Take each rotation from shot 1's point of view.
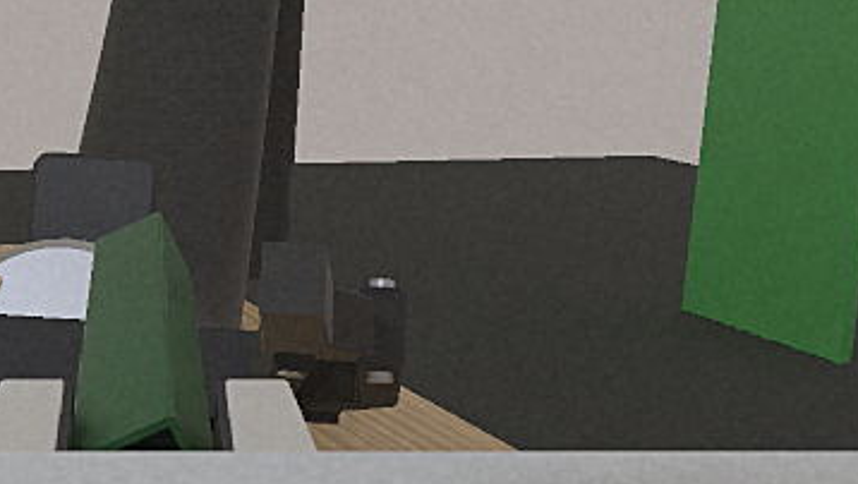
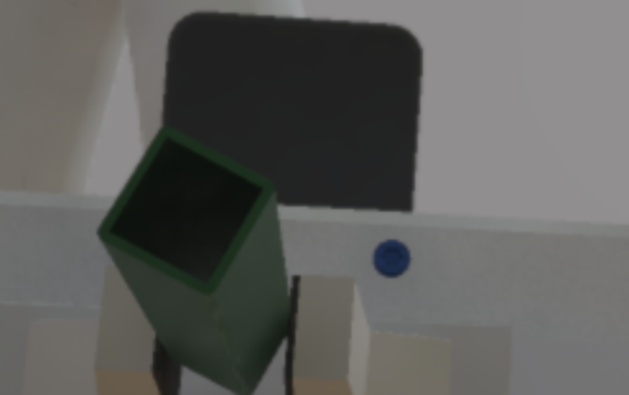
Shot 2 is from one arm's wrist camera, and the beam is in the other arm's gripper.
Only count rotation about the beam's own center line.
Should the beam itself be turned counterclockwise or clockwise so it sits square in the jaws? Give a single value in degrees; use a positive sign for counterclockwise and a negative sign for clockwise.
-25

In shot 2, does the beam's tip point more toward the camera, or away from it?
Toward
